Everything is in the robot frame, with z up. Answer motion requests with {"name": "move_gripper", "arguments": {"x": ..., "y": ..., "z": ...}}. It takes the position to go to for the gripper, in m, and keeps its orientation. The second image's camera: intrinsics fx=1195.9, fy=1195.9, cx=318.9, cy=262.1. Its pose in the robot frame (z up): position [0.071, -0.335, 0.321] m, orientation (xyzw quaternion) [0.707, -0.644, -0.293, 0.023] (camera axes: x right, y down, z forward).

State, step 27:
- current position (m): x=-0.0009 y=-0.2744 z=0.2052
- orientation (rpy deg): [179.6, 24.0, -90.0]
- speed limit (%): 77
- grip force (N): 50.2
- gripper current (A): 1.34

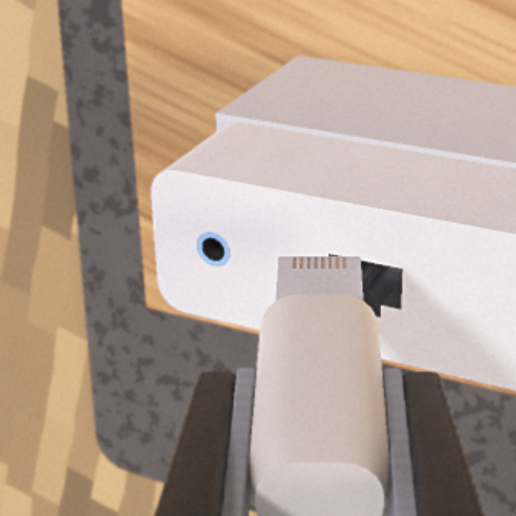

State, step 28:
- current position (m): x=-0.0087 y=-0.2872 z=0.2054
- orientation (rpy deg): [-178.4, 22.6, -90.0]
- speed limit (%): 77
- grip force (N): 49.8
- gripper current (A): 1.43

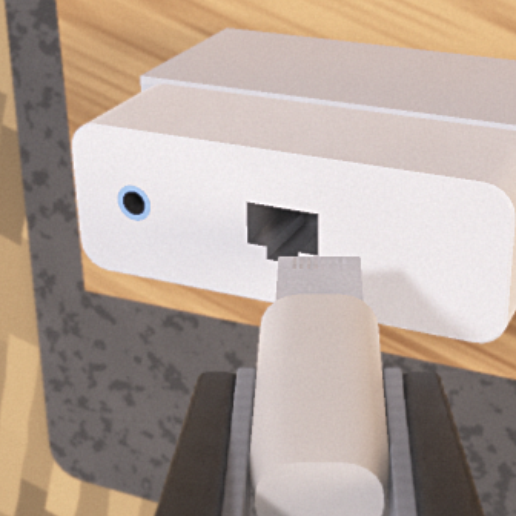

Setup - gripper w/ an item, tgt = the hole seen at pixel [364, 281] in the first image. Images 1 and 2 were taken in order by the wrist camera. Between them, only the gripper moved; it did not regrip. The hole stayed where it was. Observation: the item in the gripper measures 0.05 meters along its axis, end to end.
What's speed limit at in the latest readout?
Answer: 77%
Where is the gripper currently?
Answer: x=-0.0087 y=-0.2872 z=0.2054
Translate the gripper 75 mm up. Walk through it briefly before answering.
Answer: Now at x=-0.0087 y=-0.2872 z=0.2054
Move by x=0.0000 y=0.0000 z=0.0750
x: -0.0087 + 0.0000 = -0.0087
y: -0.2872 + 0.0000 = -0.2872
z: 0.2054 + 0.0750 = 0.2804
So: {"name": "move_gripper", "arguments": {"x": -0.0087, "y": -0.2872, "z": 0.2804}}
